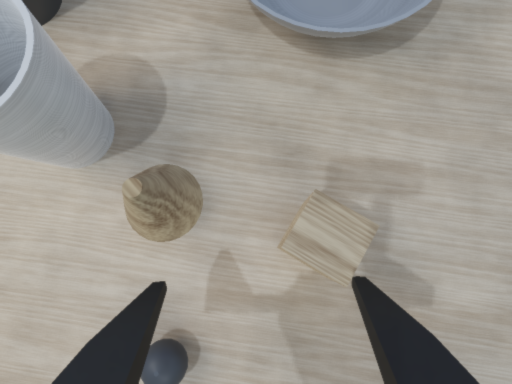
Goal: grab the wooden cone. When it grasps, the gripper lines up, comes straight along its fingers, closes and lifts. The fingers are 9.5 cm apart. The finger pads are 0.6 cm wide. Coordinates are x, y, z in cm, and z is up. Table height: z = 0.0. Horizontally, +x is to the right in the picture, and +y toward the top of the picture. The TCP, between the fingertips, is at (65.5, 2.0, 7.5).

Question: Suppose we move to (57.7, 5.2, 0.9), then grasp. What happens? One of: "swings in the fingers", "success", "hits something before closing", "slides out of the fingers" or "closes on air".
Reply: slides out of the fingers

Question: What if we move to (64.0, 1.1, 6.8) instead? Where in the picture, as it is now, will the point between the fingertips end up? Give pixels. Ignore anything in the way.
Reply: (231, 299)

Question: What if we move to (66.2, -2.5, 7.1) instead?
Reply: (273, 375)

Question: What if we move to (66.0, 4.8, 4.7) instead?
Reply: (268, 230)

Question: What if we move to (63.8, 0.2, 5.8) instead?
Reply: (229, 312)

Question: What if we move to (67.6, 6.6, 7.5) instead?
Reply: (299, 194)

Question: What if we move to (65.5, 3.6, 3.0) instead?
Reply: (259, 249)

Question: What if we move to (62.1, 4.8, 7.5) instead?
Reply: (195, 228)
